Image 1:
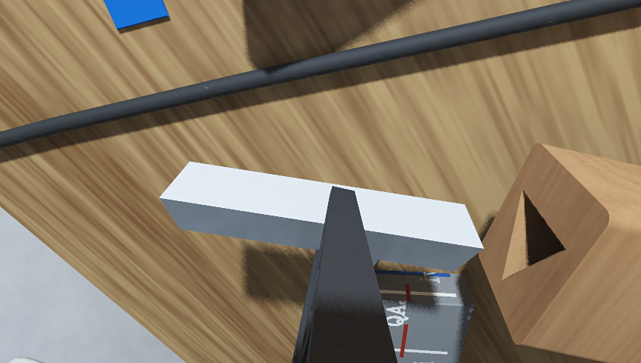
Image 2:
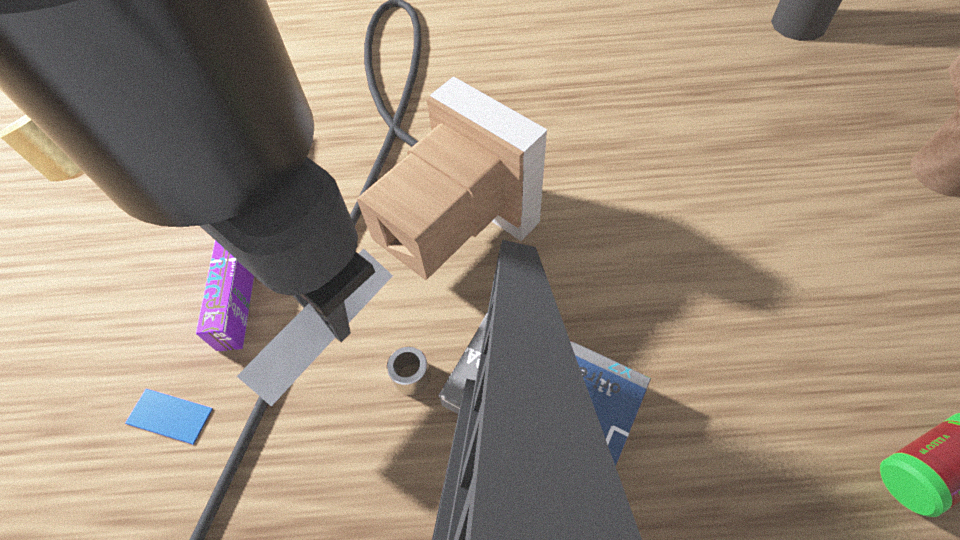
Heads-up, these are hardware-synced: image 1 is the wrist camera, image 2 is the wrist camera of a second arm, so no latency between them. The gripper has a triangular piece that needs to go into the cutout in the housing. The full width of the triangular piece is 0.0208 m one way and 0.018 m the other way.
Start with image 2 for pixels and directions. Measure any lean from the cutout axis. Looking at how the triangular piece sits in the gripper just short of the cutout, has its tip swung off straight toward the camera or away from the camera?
Its tip has swung 2.2° away from the camera.

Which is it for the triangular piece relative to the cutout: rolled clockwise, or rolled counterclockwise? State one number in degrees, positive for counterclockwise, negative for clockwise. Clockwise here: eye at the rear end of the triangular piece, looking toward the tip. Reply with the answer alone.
0.0

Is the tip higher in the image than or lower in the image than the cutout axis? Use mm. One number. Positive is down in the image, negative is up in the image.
+3.4

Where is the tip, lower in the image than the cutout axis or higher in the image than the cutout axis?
Lower

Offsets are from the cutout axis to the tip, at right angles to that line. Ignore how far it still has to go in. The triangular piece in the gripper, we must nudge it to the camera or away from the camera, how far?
Away from the camera, 3.3 mm.

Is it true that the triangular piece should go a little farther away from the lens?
Yes

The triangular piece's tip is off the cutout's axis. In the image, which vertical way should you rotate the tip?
Down

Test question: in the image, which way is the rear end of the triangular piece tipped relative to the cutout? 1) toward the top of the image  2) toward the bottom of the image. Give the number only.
2

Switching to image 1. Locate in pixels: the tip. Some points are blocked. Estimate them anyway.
[466, 241]

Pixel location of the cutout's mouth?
[527, 238]

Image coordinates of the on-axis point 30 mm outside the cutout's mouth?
[426, 216]

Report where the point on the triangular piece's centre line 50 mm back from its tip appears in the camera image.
[295, 214]

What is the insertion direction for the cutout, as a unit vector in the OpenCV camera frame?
[0.98, 0.22, 0.03]

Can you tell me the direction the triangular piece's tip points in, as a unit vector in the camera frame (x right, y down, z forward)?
[0.99, 0.15, 0.00]

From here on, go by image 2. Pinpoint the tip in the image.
[376, 264]

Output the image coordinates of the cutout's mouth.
[392, 240]

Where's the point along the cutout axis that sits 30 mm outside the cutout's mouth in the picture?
[351, 277]

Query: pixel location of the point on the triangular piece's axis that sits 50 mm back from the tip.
[307, 335]

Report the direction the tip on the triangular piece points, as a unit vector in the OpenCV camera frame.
[0.60, -0.70, 0.39]

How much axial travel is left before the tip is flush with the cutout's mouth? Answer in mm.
16.5 mm

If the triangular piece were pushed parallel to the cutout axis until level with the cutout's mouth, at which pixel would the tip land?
[398, 244]

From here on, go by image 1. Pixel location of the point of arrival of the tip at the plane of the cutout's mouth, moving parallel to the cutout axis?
[521, 253]
